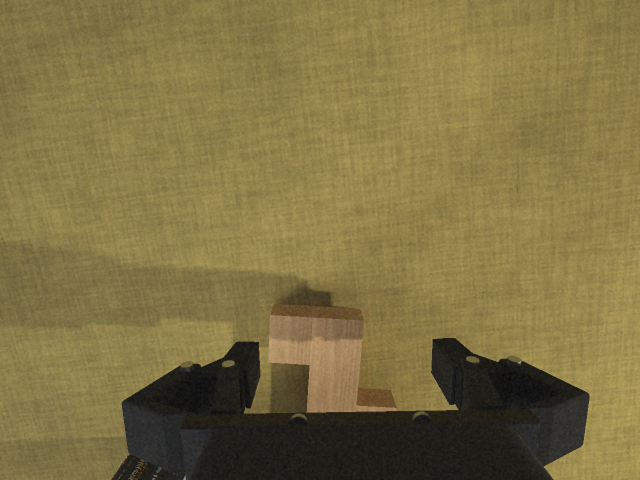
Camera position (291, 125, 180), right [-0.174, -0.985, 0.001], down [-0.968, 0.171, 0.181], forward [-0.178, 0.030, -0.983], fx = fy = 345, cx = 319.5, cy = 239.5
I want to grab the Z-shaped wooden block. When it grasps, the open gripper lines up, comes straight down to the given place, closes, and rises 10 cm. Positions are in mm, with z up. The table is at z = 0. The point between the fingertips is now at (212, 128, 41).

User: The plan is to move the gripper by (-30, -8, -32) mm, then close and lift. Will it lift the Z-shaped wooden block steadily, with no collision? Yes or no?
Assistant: Yes

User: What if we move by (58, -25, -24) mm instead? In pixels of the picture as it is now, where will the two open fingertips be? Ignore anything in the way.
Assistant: (295, 212) and (454, 209)

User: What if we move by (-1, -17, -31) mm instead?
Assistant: (302, 324) and (445, 321)

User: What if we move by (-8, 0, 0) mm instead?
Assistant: (263, 374) and (433, 371)
